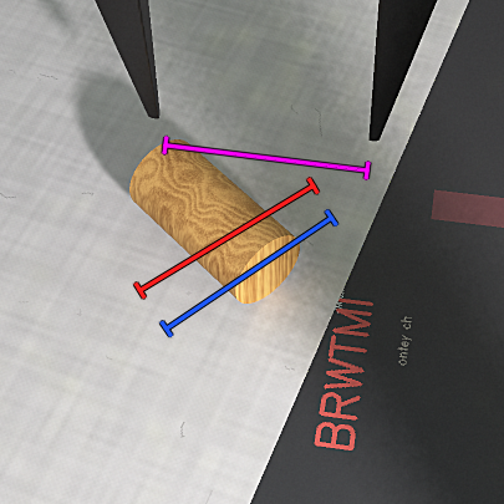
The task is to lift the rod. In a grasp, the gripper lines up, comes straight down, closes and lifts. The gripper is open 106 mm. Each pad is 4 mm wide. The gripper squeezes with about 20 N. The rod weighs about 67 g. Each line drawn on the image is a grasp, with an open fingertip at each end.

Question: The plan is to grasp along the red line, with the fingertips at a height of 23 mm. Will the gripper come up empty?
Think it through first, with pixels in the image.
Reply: Open fingertips: (140, 290) and (313, 185)
Way in: clear.
The fingers overlap it by 19 mm from their tips.
Width at the pads: 40 mm
Once gripped, the pads press on it about 5° from head-on.
Weight: about 67 g
Center of mass: (213, 220), 15 mm horizontally from the middle of where it's gripped
The pads can hold that.
Answer: No
